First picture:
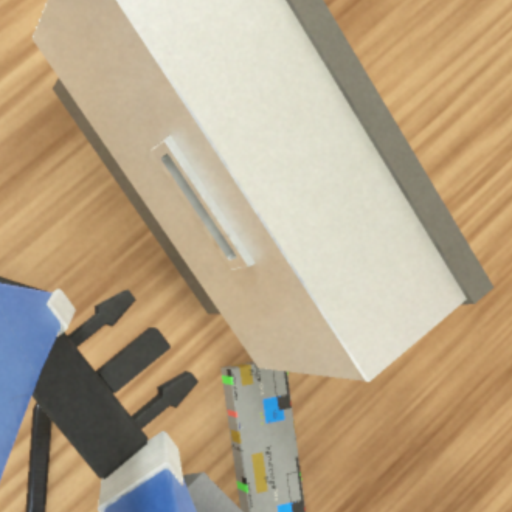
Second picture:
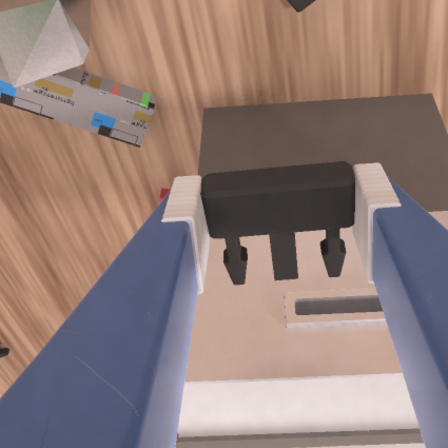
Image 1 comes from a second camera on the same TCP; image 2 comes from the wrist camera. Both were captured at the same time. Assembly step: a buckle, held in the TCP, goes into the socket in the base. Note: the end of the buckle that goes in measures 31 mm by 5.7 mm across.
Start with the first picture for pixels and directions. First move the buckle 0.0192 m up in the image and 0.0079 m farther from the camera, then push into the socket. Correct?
No. Tilt the buckle's back end 2.7 degrees closer to the camera, pivoting on its leading end. Then make that move, and push it straight in.
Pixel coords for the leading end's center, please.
[161, 336]
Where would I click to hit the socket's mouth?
[199, 208]
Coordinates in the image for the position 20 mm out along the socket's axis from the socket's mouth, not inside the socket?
[138, 254]
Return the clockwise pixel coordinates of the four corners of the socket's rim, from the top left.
[160, 158], [167, 152], [238, 258], [228, 260]
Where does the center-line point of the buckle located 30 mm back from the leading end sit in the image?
[63, 416]
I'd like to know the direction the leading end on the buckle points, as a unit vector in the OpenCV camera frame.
[0.77, -0.63, 0.13]
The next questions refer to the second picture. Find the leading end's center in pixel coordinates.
[286, 272]
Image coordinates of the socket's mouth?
[346, 304]
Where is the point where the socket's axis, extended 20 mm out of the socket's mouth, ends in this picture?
[348, 262]
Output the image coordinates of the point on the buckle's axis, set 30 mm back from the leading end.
[277, 185]
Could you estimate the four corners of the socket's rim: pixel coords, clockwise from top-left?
[294, 298], [396, 294], [399, 310], [295, 315]
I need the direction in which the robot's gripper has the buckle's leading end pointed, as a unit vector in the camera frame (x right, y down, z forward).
[0.11, 0.74, 0.66]
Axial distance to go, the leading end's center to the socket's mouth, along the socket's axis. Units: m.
0.0298 m
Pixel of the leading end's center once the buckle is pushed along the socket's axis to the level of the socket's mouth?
[289, 336]
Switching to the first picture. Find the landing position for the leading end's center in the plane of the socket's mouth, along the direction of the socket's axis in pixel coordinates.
[254, 263]
